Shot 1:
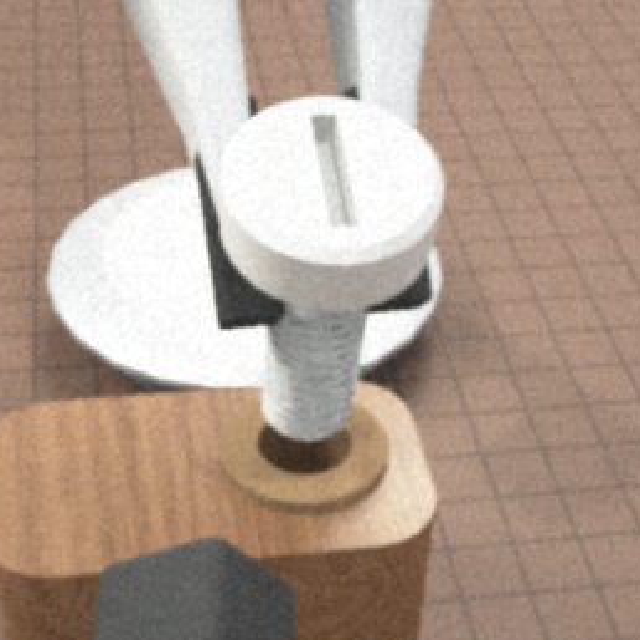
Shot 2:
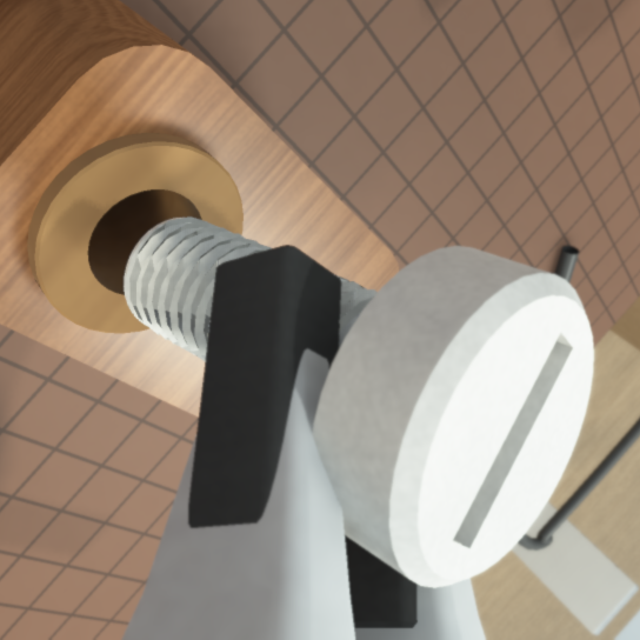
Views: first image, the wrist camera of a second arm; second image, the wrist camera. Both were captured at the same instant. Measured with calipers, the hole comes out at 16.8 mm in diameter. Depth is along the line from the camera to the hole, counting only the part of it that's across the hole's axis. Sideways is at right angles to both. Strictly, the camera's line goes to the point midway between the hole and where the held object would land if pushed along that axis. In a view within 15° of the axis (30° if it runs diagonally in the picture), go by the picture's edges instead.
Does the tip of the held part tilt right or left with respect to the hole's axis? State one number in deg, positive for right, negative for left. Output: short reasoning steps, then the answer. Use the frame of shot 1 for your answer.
Tip at [307, 404]
50 mm back along its center line: [331, 188]
If it were straight, that would be at [313, 129]
The difference has a component of 19.1 px right
At about 7.16 px/mm, that's 19.1 / 7.16 = 2.7 mm
Its back end leans asin(2.7 / 50) = 3° that way, so its tip points left
So: -3

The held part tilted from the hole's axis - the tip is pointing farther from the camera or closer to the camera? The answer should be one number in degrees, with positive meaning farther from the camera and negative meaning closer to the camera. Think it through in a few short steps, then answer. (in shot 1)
If it were straight, the held part would be seen about 51° from end-on
It's seen about 36° from end-on
Its back end leans 51 - 36 = 15° closer to the camera, so its tip points farther from the camera
So: 15
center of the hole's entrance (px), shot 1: [304, 442]
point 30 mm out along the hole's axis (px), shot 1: [307, 298]
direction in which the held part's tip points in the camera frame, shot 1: [-0.08, 0.46, 0.88]
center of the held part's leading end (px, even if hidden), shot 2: [174, 273]
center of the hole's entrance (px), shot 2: [148, 244]
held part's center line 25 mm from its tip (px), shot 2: [302, 335]
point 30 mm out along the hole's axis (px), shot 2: [253, 368]
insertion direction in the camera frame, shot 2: [-0.58, -0.51, 0.64]
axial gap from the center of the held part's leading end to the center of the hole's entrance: 8.7 mm
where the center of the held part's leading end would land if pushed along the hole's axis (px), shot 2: [147, 242]
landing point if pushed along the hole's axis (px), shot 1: [306, 443]

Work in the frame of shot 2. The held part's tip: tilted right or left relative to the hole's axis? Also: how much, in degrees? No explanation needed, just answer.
15° left

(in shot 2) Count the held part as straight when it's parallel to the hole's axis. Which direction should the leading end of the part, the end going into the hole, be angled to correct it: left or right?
right
